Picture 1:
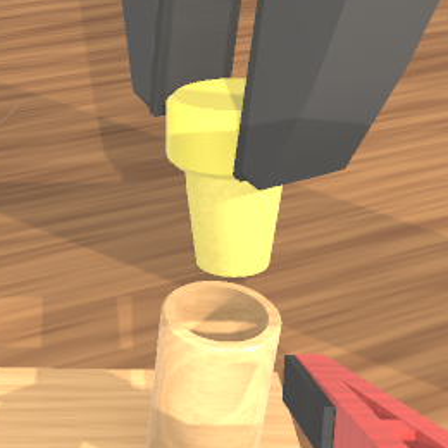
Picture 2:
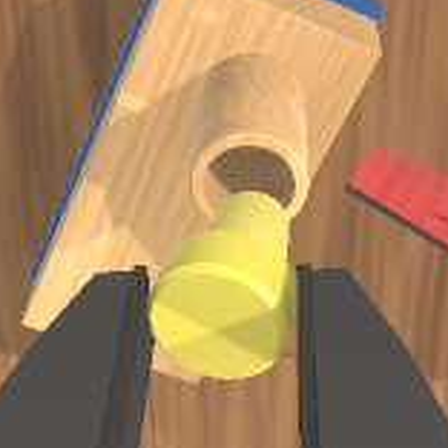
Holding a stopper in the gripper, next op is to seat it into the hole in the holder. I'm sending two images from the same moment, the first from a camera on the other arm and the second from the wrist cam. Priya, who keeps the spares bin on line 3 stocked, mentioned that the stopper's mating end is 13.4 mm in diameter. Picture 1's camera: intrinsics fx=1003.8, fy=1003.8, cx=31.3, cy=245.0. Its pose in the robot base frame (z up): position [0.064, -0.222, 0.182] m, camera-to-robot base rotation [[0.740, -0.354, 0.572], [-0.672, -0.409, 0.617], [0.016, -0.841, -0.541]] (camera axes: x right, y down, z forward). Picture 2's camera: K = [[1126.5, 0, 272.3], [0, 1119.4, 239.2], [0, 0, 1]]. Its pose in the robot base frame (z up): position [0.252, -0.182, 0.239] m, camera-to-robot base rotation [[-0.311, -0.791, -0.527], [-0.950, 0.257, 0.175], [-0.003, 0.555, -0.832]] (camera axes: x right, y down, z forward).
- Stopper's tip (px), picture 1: (232, 261)
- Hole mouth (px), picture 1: (221, 313)
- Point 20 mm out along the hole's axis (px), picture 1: (237, 199)
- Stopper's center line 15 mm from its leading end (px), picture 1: (234, 164)
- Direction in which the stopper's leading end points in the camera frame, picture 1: [0.06, 0.92, 0.40]
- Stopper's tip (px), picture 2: (254, 221)
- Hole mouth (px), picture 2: (248, 186)
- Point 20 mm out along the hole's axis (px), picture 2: (246, 260)
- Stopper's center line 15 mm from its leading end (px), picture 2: (232, 281)
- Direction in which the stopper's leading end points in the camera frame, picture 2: [0.18, -0.55, 0.81]
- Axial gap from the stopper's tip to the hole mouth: 0.010 m
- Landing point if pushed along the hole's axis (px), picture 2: (255, 186)
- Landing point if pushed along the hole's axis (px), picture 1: (224, 316)
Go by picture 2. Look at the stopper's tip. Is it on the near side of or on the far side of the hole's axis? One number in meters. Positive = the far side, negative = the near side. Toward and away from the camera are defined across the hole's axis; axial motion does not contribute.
0.000
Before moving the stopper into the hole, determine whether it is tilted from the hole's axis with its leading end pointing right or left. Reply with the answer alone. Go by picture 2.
Right
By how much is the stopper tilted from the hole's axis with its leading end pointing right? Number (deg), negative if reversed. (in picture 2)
10
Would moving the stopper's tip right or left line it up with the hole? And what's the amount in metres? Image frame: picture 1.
Left, 0.001 m
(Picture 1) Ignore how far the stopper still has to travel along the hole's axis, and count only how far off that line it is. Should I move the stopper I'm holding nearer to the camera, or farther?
I should move it farther.
